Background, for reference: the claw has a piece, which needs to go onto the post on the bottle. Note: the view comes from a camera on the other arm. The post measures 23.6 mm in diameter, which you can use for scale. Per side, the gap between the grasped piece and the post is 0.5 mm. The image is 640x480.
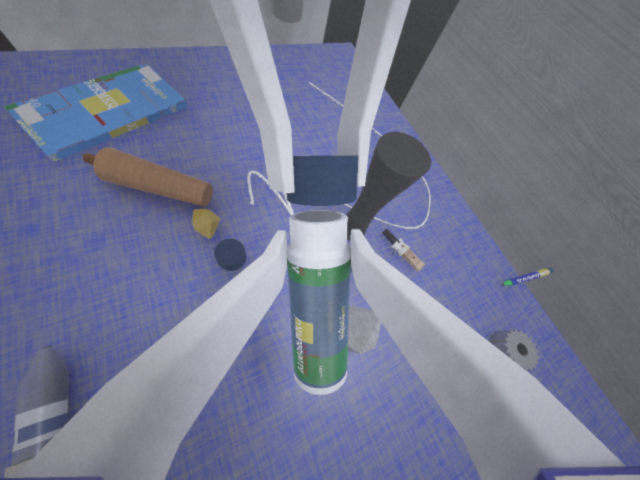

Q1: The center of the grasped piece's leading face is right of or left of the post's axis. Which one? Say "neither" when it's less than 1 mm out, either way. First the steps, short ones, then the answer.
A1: Leading end at (321, 199), post at (318, 215)
Gap along the axis ≈ 7.1 mm
Pushed straight on, it lands at (321, 216)
Its miss has a component of 3.4 px right
Scale that way ≈ 2.46 px/mm
Offset = 3.4 / 2.46 = 1.4 mm
=> Right
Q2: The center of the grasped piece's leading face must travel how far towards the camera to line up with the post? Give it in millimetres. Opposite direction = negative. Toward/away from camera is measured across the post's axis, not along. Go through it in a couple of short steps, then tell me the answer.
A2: Leading end at (321, 199), post at (318, 215)
Gap along the axis ≈ 7.1 mm
Pushed straight on, it lands at (321, 216)
Its miss has a component of 0.9 px towards the camera
Scale that way ≈ 0.59 px/mm
Offset = 0.9 / 0.59 = 1.5 mm
=> -1.5
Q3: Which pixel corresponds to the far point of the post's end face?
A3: (318, 210)
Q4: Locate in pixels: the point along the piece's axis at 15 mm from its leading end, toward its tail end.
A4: (321, 159)
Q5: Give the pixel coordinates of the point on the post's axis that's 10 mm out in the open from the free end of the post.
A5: (318, 191)
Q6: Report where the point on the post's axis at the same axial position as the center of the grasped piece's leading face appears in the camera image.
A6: (318, 198)
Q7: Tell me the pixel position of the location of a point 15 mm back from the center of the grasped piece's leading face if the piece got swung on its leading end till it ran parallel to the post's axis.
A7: (321, 159)
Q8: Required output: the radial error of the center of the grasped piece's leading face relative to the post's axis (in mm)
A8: 2.0 mm
